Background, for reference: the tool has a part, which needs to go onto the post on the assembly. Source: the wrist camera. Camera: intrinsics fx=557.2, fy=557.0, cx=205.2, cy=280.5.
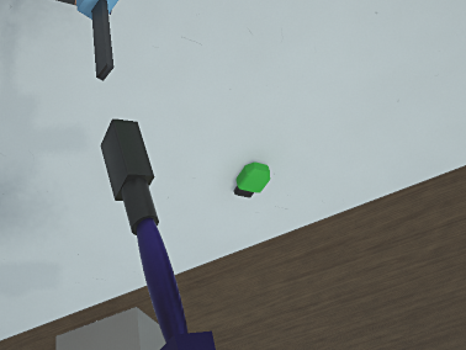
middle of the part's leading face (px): (118, 133)
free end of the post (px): (105, 73)
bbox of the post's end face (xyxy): [99, 67, 111, 80]
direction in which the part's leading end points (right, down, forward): [-0.28, -0.87, 0.41]
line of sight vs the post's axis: 37°
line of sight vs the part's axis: 49°
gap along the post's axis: 0.0234 m
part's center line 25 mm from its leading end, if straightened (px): (126, 212)
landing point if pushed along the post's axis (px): (112, 72)

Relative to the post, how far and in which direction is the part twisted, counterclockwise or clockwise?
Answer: It's twisted 15° counterclockwise.

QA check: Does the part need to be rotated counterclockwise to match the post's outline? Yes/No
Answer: No

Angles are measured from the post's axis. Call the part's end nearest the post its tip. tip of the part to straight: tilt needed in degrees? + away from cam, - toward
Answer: +6°

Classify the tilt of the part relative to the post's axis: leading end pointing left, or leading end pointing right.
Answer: left

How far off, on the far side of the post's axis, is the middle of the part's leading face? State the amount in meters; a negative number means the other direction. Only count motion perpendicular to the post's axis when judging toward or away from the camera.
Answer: -0.0004

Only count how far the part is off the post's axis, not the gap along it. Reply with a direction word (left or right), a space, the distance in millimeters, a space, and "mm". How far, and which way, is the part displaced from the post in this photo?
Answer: right 2.0 mm

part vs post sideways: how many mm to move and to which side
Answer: 2.0 mm, left

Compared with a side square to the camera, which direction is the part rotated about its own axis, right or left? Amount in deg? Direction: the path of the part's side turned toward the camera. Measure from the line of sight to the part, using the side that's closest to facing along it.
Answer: 30° right
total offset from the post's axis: 0.0021 m
